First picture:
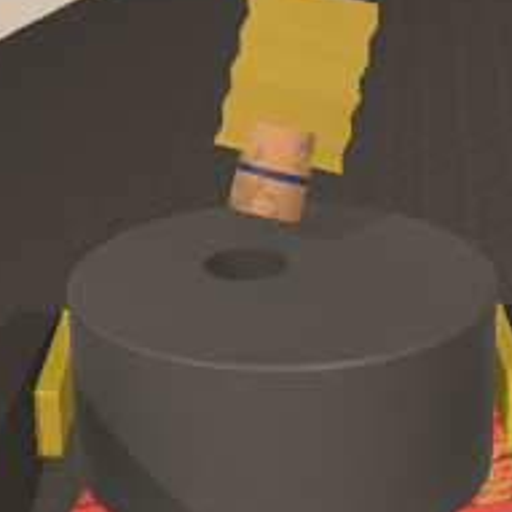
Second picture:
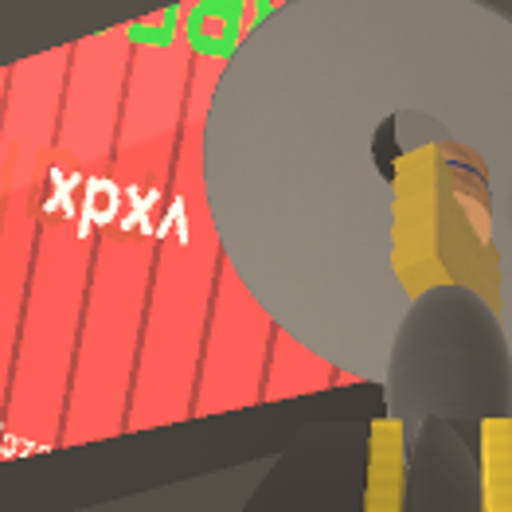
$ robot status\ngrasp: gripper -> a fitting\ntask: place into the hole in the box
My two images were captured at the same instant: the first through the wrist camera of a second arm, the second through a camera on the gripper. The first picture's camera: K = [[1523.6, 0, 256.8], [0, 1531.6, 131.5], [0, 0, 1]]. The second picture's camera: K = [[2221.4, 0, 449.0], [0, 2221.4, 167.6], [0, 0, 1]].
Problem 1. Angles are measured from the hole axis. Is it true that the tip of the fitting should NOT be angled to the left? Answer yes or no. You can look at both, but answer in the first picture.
yes

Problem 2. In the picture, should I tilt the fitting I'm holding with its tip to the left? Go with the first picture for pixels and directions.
No

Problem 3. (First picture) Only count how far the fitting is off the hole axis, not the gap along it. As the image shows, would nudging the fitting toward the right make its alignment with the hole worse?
Yes

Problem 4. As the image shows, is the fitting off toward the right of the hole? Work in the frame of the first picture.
Yes

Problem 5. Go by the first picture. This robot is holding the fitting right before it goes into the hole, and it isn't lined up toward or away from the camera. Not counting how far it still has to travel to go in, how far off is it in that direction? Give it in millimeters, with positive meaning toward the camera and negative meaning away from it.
-4 mm

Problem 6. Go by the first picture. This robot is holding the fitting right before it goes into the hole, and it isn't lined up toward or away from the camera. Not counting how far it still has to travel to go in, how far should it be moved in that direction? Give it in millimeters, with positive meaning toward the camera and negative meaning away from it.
+4 mm

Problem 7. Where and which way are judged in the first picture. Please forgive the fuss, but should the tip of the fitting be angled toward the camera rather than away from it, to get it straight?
No

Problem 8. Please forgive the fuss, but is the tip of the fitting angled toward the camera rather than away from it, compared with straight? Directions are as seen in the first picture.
Yes
